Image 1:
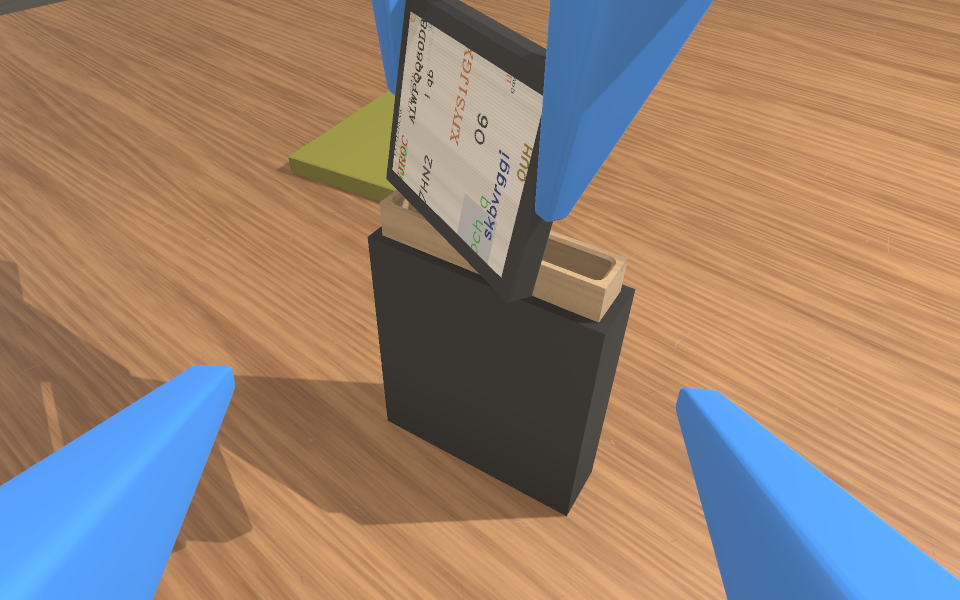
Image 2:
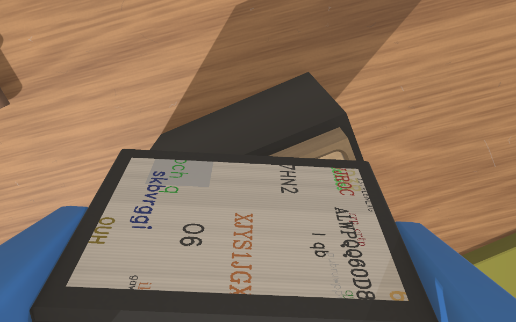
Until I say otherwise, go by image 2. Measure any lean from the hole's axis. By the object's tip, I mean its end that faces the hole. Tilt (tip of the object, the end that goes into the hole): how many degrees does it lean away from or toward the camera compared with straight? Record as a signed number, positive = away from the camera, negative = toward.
-11°
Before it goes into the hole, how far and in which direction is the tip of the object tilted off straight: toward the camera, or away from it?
11° toward the camera
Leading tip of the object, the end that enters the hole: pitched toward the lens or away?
Toward the lens
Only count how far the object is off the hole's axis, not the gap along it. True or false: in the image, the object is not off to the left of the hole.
True
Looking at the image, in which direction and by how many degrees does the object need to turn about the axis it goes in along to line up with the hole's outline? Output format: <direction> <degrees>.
counterclockwise 26
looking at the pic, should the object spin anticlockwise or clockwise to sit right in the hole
anticlockwise
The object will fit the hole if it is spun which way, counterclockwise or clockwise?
counterclockwise
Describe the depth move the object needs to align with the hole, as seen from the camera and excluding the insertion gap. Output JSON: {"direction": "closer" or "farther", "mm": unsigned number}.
{"direction": "farther", "mm": 11.9}
